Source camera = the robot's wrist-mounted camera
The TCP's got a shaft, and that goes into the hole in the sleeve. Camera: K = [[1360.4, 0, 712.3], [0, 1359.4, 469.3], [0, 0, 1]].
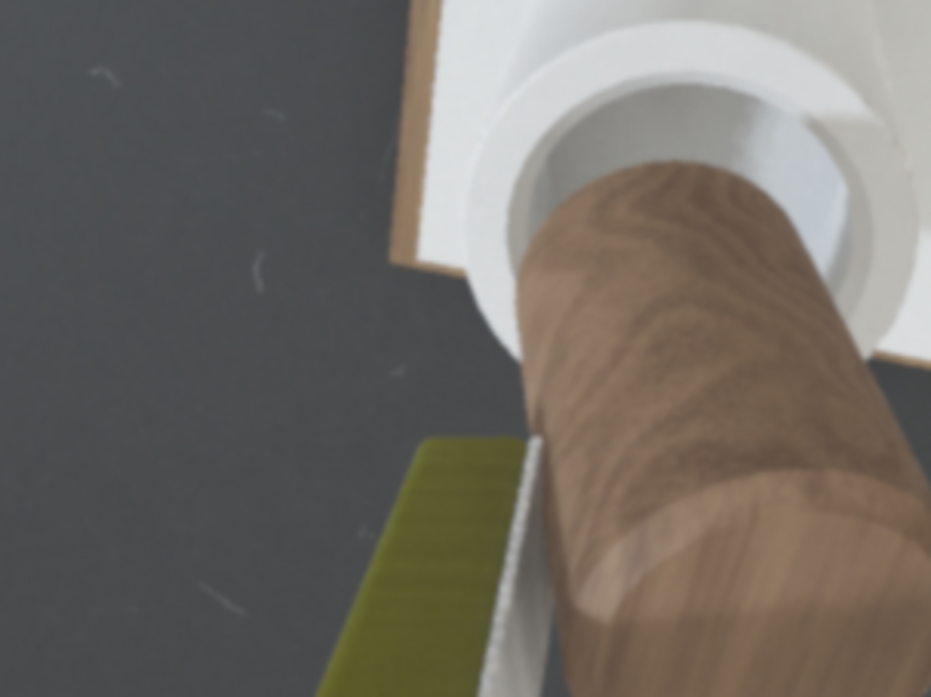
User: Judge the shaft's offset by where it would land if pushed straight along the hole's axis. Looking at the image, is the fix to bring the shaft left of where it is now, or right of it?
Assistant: The fix is to bring it right.
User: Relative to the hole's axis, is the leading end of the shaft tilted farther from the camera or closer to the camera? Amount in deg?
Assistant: Farther, 1°
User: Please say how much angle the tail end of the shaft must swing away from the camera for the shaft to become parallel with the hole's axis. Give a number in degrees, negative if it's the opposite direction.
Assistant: 1
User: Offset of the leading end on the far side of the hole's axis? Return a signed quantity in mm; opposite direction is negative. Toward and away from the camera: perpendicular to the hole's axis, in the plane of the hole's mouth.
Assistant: -0.6
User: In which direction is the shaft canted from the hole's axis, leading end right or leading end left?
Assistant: Left
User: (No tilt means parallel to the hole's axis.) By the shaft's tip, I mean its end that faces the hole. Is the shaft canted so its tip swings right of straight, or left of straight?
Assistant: Left
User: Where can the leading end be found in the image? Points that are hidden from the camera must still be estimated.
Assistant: (661, 290)
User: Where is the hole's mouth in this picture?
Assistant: (689, 249)
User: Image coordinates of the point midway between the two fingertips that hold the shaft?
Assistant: (742, 509)
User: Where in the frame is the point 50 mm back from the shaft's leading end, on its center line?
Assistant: (768, 630)
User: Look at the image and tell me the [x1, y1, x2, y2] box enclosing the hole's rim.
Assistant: [524, 91, 853, 385]
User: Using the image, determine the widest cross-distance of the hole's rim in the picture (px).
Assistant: 330 px
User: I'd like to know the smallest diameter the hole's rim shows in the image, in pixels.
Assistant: 293 px
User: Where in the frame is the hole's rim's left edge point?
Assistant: (524, 236)
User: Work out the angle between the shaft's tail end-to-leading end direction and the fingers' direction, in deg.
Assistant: 11°
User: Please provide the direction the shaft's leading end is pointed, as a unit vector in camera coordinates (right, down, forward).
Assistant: [-0.18, -0.59, 0.78]
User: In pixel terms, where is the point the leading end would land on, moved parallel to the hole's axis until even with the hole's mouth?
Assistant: (665, 241)
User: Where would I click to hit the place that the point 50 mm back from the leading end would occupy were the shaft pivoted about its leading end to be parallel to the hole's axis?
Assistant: (630, 641)
